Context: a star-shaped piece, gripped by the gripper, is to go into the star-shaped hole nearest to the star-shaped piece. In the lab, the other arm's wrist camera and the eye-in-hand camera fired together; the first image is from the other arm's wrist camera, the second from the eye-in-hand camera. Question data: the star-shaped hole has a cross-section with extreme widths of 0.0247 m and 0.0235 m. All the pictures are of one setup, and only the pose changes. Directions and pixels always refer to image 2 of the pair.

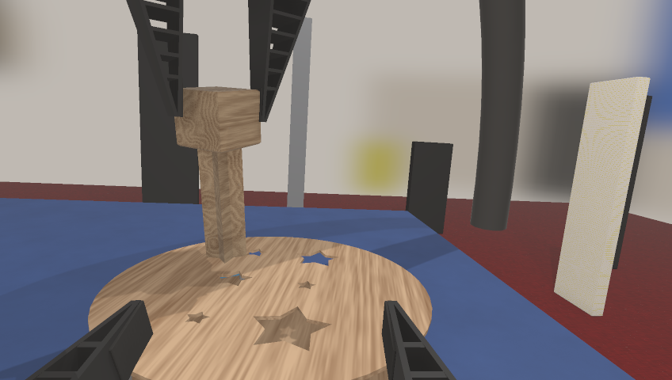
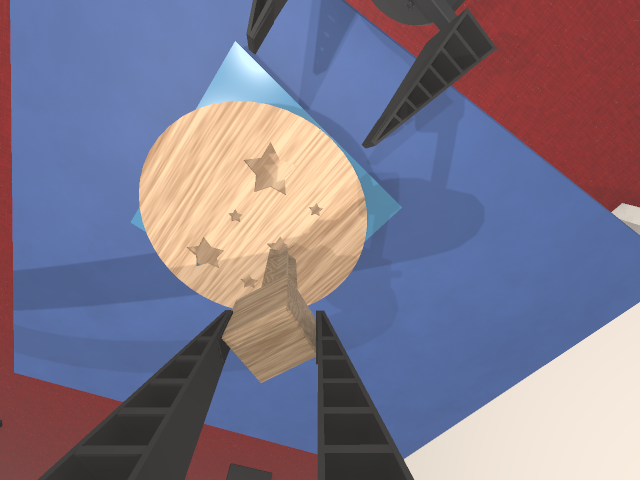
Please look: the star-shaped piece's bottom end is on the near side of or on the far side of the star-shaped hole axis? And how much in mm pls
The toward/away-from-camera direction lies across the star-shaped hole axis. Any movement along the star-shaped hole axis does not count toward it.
1.7 mm to the near side
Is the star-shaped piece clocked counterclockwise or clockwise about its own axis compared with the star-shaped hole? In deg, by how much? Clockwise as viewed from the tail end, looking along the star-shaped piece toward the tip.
22° clockwise

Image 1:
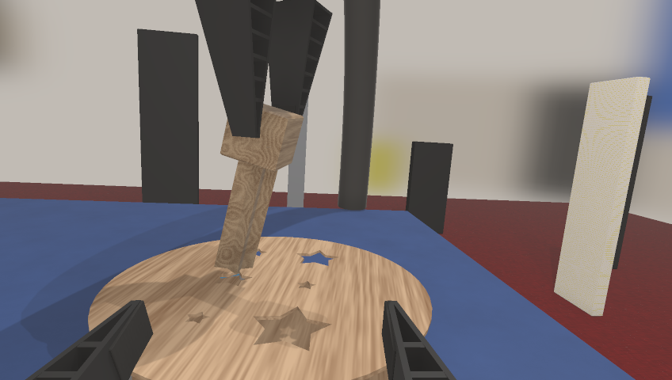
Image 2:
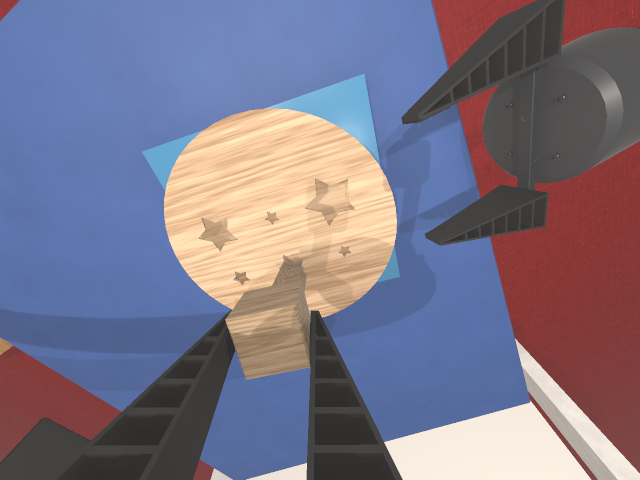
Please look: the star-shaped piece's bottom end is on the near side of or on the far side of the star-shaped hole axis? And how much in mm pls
2.7 mm to the near side
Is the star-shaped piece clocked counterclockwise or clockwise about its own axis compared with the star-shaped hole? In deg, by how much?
4° clockwise

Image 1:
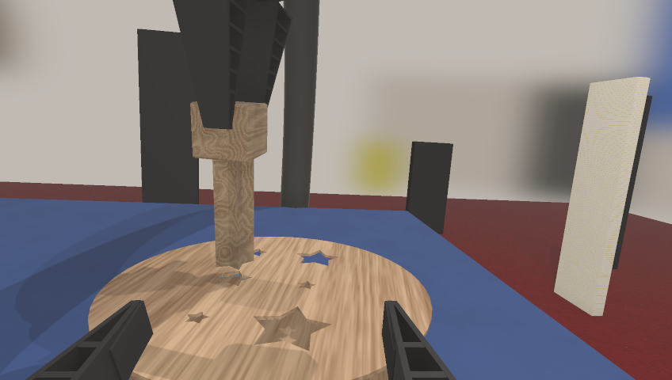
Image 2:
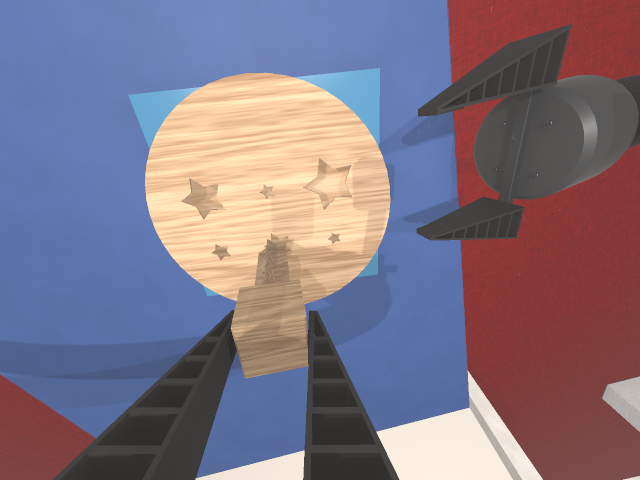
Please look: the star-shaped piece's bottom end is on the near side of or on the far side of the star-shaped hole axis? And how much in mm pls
0.9 mm to the far side
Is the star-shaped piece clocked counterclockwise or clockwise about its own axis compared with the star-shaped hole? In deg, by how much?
3° clockwise

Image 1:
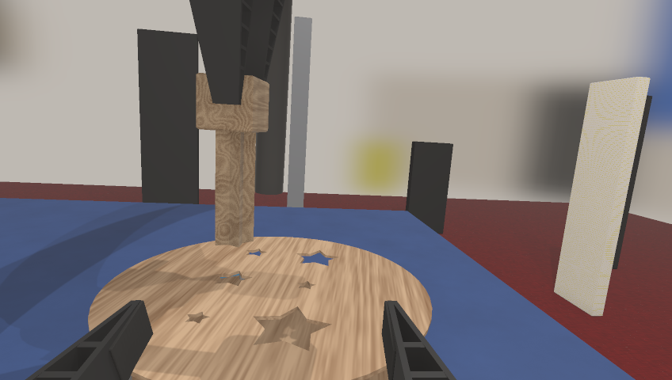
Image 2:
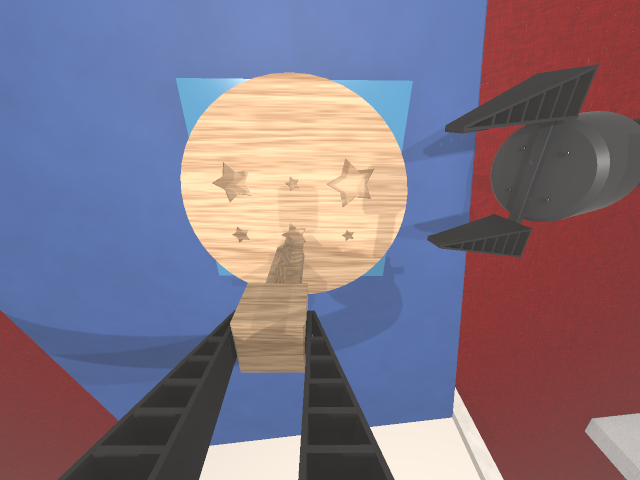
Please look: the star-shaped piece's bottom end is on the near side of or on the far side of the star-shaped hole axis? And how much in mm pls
0.0 mm
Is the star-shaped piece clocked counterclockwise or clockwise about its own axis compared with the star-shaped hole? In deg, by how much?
0°
